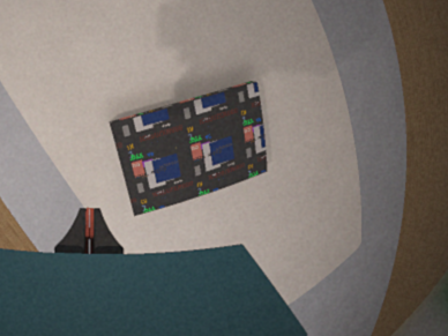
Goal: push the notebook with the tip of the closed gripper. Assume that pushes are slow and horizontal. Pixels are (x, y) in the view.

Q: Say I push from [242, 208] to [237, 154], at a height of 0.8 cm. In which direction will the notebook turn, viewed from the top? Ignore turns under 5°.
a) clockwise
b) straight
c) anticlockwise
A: c
